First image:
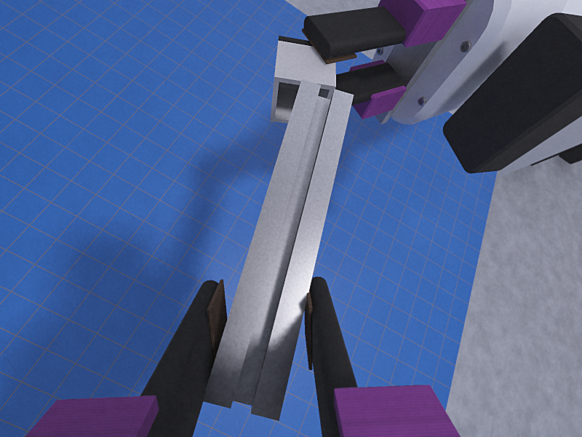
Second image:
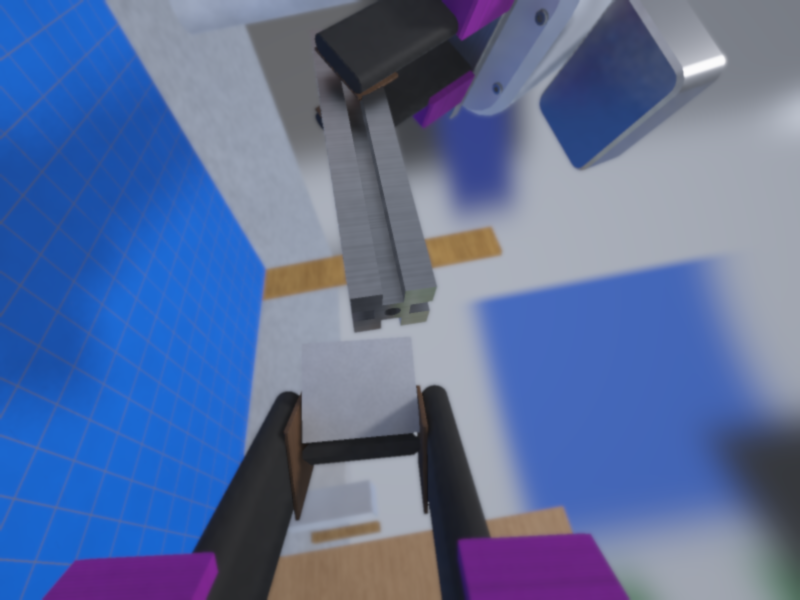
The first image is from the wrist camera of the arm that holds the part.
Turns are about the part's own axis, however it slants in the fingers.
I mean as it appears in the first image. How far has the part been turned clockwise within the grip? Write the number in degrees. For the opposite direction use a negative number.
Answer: 6

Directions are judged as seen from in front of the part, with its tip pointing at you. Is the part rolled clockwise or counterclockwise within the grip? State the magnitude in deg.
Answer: 6 deg counterclockwise

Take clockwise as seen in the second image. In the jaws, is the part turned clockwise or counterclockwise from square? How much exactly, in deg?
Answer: 6 deg counterclockwise
